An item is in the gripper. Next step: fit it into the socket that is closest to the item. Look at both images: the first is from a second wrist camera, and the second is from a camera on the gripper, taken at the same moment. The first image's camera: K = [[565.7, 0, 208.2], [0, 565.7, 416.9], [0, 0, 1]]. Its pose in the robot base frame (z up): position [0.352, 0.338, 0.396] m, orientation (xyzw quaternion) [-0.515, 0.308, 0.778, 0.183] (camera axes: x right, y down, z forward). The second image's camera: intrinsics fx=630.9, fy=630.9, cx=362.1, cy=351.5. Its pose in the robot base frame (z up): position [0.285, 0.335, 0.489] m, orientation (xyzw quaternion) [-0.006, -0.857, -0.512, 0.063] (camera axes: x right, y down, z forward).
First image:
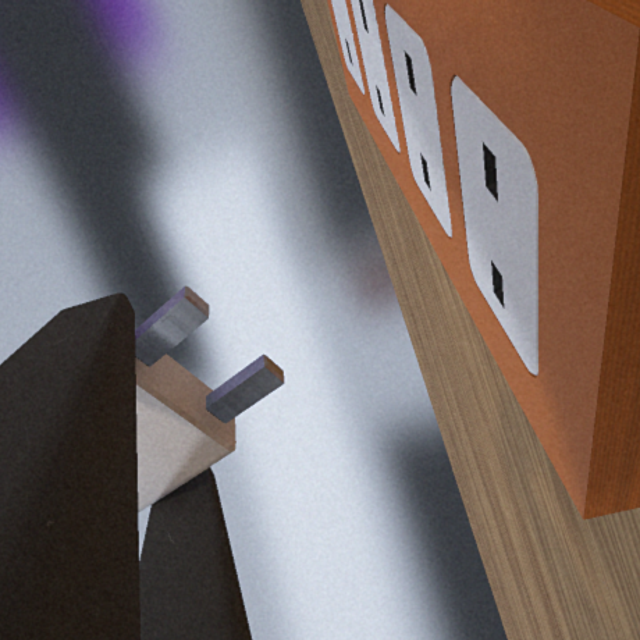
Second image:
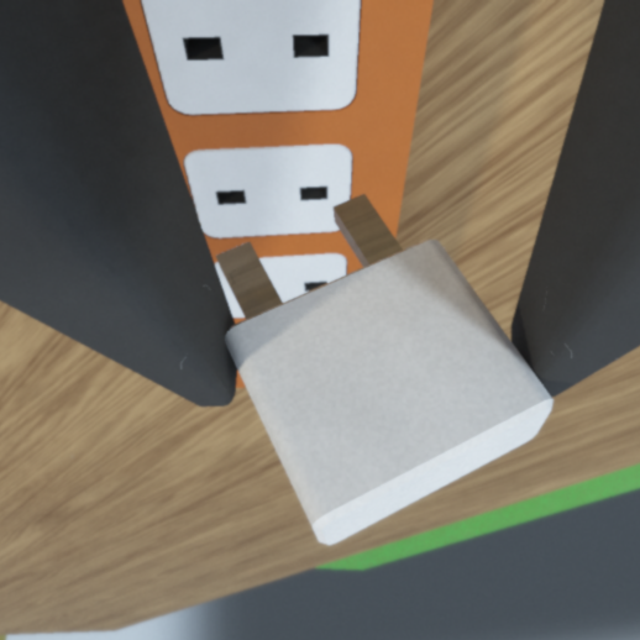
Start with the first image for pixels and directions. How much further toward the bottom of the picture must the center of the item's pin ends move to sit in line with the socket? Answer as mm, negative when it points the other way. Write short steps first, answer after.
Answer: Tip at (239, 335), socket at (494, 233)
Gap along the axis ≈ 46.2 mm
Pushed straight in, it lands at (490, 245)
Its miss has a component of 10.9 px toward the bottom of the picture
Scale that way ≈ 6.05 px/mm
Offset = 10.9 / 6.05 = 1.8 mm
Final answer: -1.8
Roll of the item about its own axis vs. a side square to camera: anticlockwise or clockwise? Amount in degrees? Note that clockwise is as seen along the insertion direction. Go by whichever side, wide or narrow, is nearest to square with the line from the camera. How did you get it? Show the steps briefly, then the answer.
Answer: Across its tip, its midline runs from (186, 289) to (285, 376)
Square to the camera, that would run from (194, 276) to (283, 393)
So it's rolled about 29° clockwise
Final answer: clockwise, 29°
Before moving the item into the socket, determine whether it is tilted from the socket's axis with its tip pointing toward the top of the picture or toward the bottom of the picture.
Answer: up
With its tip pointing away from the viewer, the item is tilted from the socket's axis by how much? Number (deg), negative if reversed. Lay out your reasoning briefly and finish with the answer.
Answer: If it were straight, the item would be seen about 101° from end-on
It's seen about 112° from end-on
Its rear end leans 112 - 101 = 11° away from the viewer, so its tip points toward the viewer
Final answer: -11
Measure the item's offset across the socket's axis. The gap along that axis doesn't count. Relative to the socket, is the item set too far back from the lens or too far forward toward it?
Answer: Too far back from the lens, 4.3 mm.
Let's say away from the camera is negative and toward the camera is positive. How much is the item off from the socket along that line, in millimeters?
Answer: -4.3 mm
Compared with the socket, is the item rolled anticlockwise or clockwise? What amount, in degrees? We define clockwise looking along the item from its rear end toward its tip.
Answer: anticlockwise, 5°
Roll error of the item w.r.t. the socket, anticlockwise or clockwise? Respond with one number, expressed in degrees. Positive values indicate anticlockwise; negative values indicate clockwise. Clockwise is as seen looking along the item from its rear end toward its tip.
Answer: 5
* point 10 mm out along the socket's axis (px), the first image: (431, 255)
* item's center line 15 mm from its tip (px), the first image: (185, 377)
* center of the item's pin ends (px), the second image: (292, 229)
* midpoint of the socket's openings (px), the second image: (257, 47)
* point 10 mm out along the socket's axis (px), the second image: (259, 80)
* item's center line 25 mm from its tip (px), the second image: (356, 339)
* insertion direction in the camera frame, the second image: [-0.11, -0.88, 0.47]
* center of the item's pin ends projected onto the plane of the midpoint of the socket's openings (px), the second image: (278, 56)
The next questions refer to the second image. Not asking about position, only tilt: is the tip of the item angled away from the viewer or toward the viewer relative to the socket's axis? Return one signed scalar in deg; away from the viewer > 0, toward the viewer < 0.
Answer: 2
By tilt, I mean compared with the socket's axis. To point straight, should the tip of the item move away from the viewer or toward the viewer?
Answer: toward
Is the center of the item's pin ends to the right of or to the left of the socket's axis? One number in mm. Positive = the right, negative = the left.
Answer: 4.1
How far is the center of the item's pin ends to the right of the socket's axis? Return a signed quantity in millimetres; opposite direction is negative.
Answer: 4.1
